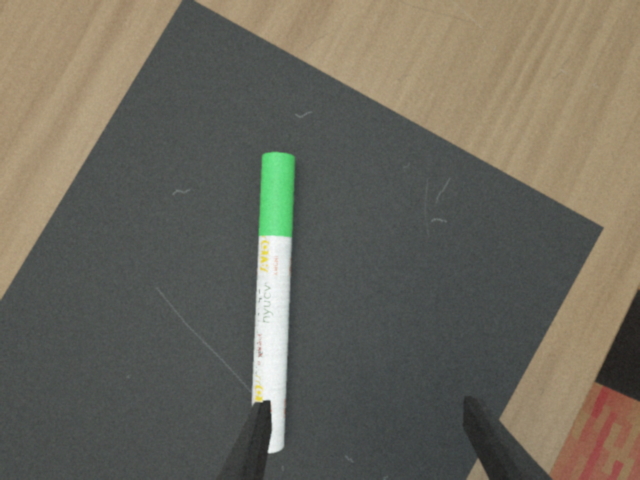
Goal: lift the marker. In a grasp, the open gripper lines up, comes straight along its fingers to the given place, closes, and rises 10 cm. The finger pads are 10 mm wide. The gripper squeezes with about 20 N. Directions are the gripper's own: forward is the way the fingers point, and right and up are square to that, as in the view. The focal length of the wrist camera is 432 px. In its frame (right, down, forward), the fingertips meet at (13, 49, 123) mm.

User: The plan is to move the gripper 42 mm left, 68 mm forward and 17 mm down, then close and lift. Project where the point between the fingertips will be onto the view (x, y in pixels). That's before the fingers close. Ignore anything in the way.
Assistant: (258, 357)

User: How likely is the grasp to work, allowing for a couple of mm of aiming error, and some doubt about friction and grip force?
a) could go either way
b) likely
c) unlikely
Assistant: c

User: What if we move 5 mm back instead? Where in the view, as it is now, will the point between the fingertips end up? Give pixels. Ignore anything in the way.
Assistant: (368, 423)

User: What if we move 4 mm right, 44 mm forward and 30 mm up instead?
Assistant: (365, 268)

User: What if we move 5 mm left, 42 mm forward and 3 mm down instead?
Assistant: (343, 354)

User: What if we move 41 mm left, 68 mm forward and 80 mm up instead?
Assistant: (247, 133)

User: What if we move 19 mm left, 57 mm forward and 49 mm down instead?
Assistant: (311, 436)

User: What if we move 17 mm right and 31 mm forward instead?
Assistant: (407, 360)

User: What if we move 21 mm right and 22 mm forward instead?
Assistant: (423, 372)
